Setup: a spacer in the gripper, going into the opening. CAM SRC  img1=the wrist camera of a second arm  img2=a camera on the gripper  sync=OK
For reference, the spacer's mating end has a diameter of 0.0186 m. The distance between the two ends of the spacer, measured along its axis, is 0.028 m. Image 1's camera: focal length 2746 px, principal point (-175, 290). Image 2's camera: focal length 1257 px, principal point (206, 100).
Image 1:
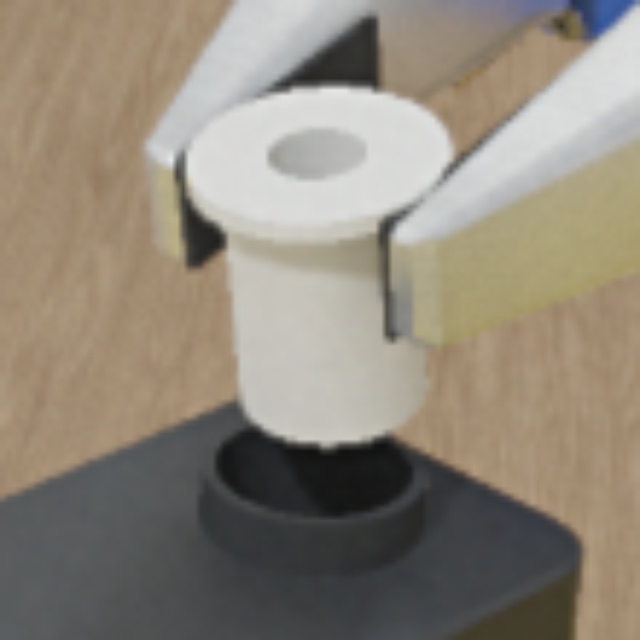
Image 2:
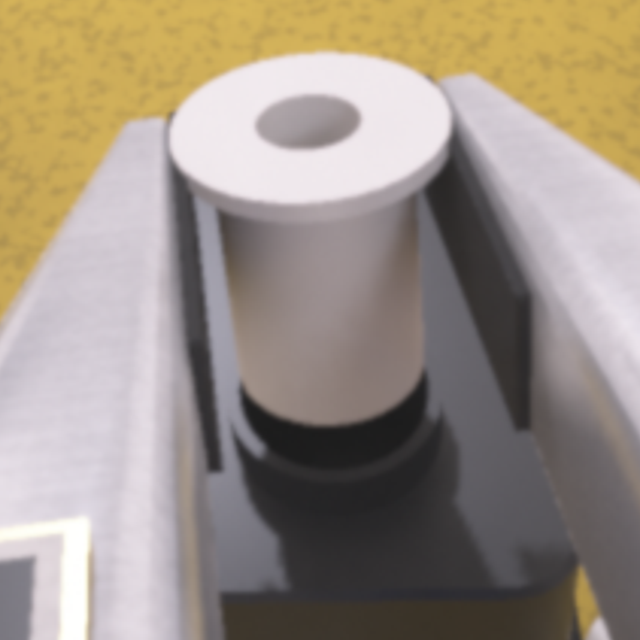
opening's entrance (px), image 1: (312, 466)
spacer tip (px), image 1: (333, 388)
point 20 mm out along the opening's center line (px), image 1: (324, 291)
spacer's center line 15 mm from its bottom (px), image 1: (324, 265)
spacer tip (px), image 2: (330, 356)
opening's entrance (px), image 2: (333, 387)
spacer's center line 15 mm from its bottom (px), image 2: (318, 236)
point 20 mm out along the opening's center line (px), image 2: (321, 260)
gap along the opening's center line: 0.008 m
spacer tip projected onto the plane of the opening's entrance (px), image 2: (334, 405)
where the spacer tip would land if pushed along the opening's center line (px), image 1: (328, 459)
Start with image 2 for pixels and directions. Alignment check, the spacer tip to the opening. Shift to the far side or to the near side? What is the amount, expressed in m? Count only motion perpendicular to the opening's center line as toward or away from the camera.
far side, 0.002 m
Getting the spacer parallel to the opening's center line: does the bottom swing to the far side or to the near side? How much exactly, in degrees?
far side, 10°
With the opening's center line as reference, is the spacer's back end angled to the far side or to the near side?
far side
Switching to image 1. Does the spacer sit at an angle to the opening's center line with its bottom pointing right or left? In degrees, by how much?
right, 6°
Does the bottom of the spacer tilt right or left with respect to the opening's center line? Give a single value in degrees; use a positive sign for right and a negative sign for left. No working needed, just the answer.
6
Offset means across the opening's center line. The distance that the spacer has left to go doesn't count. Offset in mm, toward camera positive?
-2 mm
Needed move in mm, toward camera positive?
2 mm
